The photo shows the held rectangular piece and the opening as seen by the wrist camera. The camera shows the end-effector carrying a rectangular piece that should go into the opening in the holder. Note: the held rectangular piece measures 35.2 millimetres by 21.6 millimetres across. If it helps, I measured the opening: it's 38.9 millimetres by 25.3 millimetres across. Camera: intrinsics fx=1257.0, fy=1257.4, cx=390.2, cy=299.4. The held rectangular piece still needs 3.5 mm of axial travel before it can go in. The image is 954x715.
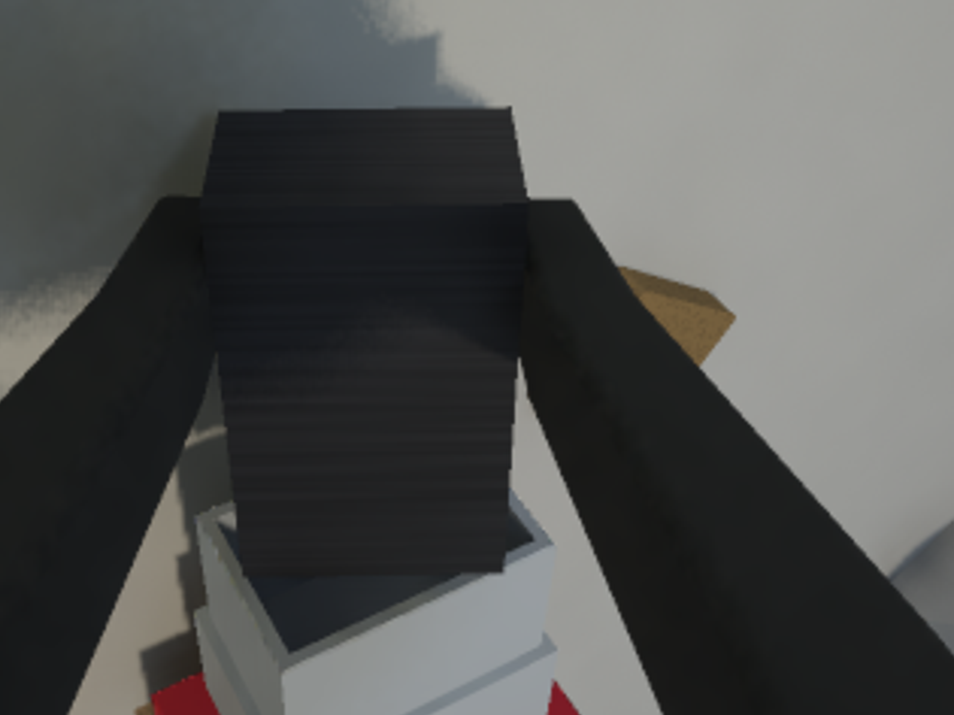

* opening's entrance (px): (374, 529)
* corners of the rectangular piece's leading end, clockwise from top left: (254, 464), (491, 461), (503, 573), (242, 577)
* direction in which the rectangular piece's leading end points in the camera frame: [0.01, 0.80, 0.60]
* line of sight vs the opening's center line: 37.3°
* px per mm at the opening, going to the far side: 5.6
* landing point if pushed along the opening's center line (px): (373, 531)

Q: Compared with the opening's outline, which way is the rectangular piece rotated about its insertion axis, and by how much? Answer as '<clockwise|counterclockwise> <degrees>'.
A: clockwise 28.1

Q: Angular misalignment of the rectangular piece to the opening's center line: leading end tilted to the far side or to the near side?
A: near side

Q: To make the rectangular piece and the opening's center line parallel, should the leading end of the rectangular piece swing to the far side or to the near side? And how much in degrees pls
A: 5.5° to the far side

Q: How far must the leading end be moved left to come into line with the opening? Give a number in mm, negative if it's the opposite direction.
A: -0.1

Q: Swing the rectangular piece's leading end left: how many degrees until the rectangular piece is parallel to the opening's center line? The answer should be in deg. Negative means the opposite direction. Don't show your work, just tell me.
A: +1.0
